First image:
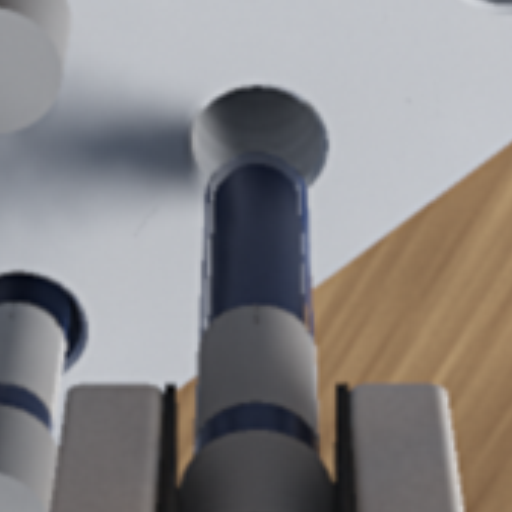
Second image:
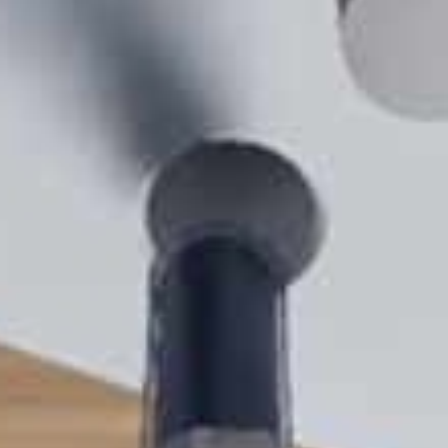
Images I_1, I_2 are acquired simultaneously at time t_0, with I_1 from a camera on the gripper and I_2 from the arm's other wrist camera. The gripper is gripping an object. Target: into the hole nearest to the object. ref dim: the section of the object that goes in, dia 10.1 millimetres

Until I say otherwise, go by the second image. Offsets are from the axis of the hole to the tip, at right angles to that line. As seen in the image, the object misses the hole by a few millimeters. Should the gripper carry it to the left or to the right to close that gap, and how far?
To the right, 1.1 mm
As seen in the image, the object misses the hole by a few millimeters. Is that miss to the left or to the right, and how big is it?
To the left, 1.1 mm
